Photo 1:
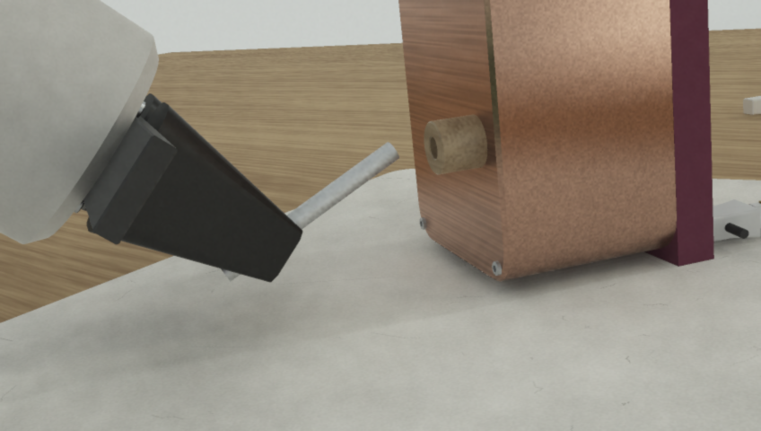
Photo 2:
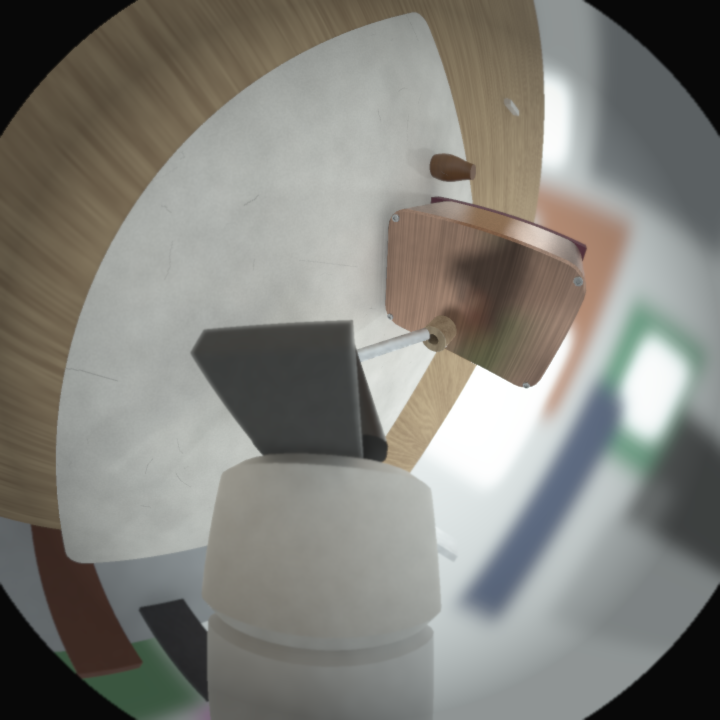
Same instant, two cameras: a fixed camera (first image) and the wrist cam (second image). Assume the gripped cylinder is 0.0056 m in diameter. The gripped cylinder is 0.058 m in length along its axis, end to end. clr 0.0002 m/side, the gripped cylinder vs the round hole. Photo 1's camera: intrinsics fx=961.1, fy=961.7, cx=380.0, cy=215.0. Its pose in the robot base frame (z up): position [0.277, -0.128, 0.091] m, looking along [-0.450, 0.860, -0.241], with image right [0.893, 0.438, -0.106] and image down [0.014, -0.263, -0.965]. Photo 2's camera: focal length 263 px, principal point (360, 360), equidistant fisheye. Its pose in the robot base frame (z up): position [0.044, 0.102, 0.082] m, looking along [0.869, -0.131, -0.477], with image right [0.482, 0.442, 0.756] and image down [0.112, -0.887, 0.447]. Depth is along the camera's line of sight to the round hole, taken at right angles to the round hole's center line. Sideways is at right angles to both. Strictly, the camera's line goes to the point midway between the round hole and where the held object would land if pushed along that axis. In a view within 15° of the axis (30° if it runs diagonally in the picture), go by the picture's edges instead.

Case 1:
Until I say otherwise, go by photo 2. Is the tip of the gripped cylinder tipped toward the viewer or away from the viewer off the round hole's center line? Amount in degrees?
14° toward

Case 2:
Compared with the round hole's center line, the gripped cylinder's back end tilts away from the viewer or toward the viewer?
Away

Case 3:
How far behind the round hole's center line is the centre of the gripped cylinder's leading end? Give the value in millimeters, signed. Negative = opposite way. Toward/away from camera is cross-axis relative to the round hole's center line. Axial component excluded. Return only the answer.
-7.7

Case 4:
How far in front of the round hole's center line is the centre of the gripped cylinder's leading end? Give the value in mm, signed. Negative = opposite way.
7.7

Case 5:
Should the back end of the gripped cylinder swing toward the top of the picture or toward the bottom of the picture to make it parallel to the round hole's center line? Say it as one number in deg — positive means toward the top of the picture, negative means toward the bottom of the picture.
-22

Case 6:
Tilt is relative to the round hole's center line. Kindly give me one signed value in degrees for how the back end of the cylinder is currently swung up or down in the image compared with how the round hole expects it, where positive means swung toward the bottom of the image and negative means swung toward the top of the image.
-22°

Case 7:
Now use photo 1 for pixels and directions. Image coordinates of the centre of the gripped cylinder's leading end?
(393, 150)

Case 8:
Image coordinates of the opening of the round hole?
(433, 148)

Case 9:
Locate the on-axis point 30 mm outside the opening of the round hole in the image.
(327, 165)

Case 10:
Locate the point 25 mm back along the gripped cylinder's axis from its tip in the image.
(321, 202)

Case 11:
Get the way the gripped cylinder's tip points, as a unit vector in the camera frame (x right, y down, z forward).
[0.79, -0.59, 0.17]

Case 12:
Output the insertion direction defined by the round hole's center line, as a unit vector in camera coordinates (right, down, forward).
[0.95, -0.17, 0.27]

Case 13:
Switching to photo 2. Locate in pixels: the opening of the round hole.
(432, 339)

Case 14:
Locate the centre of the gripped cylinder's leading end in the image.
(426, 333)

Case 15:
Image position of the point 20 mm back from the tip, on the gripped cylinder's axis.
(387, 346)

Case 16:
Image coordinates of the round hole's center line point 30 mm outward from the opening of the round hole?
(399, 373)

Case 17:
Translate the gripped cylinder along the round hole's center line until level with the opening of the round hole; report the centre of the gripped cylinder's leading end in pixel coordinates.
(434, 325)

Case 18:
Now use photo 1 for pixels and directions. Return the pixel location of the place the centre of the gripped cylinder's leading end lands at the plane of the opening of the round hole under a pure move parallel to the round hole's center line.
(422, 145)
